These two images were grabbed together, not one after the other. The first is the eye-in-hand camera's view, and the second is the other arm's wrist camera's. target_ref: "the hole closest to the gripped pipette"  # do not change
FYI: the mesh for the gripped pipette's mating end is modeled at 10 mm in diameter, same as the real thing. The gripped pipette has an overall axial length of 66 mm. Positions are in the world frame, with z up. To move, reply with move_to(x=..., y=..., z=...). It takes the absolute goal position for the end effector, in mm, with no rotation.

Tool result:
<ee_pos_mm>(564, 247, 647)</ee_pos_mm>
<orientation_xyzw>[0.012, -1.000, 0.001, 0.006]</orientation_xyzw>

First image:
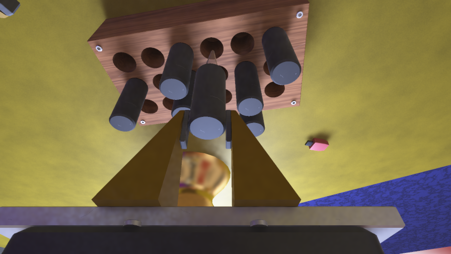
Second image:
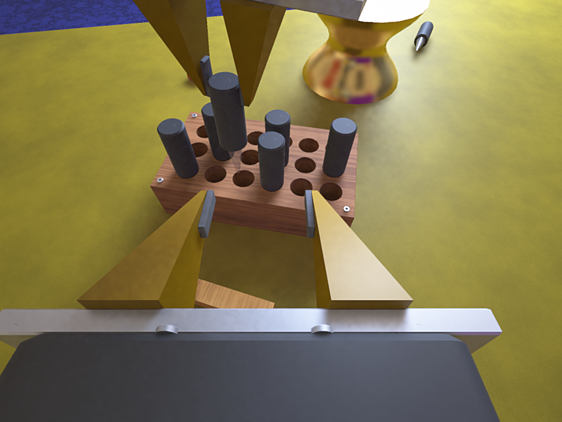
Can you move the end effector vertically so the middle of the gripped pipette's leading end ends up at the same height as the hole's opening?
move_to(x=564, y=247, z=636)
